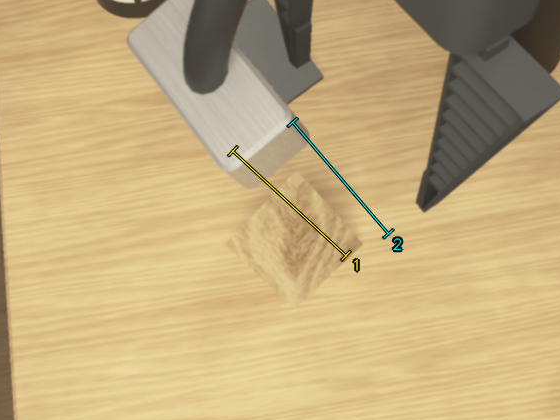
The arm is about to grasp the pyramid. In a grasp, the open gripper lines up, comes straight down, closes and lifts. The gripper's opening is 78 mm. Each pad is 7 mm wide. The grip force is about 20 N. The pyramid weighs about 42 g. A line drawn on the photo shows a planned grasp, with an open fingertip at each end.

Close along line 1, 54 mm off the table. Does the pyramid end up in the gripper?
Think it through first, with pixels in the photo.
Open fingertips: (232, 151) and (345, 255)
Way in: clear.
The fingers overlap it by 15 mm from their tips.
Width at the pads: 15 mm
Once gripped, the pads press on it about 20° from head-on.
Weight: about 42 g
Center of mass: (294, 227), 5 mm horizontally from the middle of where it's gripped
The pads can hold that.
Answer: Yes
